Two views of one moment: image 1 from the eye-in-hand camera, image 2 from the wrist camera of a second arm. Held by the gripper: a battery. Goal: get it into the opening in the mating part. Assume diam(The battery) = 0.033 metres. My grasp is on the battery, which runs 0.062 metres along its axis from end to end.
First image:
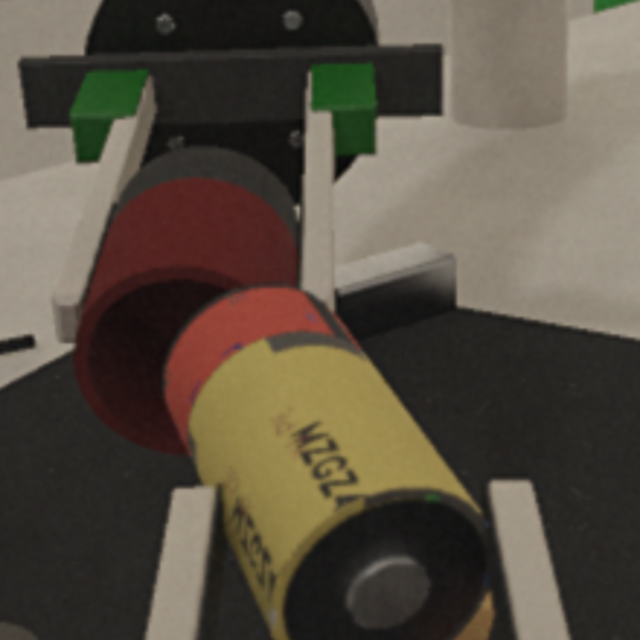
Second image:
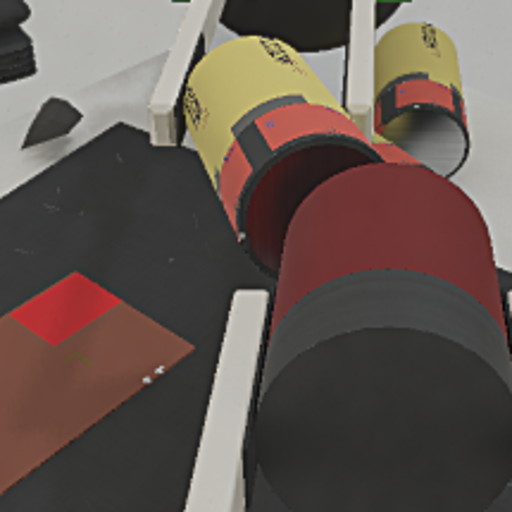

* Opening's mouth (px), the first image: [184, 364]
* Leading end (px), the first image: [255, 367]
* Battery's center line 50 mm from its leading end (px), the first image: [357, 541]
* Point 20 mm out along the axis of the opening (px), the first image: [173, 427]
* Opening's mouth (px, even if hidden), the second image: [388, 256]
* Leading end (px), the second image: [319, 213]
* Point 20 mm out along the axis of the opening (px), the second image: [388, 207]
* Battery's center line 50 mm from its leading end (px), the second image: [260, 117]
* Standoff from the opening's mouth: 9.0 mm
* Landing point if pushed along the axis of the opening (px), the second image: [317, 236]
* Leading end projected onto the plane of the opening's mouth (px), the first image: [257, 341]
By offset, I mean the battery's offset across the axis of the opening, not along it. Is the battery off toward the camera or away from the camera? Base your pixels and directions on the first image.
toward the camera
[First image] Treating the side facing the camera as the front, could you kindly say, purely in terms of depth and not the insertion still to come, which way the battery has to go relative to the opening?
Toward the back
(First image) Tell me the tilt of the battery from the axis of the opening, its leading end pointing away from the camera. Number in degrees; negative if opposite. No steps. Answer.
3
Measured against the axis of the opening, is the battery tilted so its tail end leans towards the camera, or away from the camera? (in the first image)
Towards
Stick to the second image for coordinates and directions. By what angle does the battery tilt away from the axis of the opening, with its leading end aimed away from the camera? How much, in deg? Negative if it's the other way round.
-1
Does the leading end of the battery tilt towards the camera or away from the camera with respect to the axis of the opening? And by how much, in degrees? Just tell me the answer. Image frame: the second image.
Towards, 1 deg
